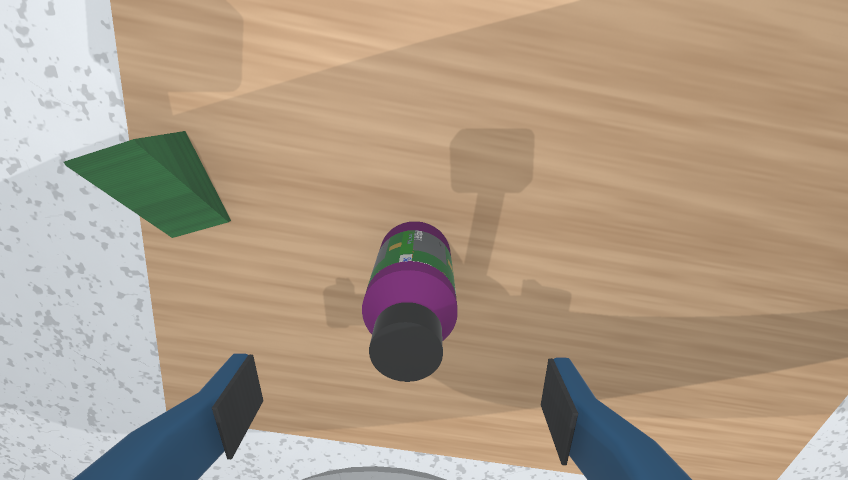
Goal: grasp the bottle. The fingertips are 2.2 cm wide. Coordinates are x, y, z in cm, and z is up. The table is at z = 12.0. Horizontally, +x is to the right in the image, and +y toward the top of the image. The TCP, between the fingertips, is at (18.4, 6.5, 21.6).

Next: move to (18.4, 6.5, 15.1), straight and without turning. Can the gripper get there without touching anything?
No.

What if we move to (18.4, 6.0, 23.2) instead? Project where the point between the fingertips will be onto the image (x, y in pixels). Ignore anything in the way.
(397, 429)

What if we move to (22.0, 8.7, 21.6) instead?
(503, 330)
